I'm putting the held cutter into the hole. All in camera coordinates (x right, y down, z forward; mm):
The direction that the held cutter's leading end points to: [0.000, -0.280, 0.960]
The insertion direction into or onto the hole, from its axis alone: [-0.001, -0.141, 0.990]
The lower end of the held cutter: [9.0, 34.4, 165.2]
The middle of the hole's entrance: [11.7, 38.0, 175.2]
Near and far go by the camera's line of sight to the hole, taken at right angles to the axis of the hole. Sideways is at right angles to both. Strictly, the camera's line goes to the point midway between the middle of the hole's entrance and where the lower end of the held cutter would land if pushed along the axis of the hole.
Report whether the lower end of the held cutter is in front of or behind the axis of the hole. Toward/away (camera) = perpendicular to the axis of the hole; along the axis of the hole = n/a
In front
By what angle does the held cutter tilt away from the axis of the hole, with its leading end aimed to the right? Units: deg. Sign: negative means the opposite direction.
+1
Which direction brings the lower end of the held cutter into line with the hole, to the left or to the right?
Right
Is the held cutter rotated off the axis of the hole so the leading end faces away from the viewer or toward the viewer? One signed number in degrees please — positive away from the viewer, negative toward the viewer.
-8
